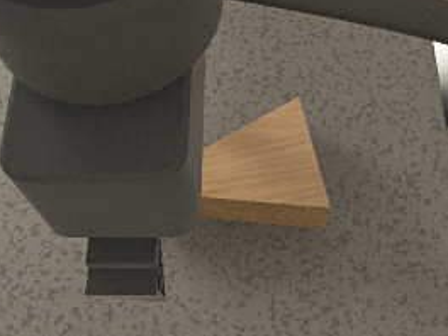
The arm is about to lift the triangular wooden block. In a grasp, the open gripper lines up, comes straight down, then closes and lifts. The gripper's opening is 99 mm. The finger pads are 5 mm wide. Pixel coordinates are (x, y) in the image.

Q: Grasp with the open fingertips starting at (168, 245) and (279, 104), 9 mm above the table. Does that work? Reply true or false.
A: true
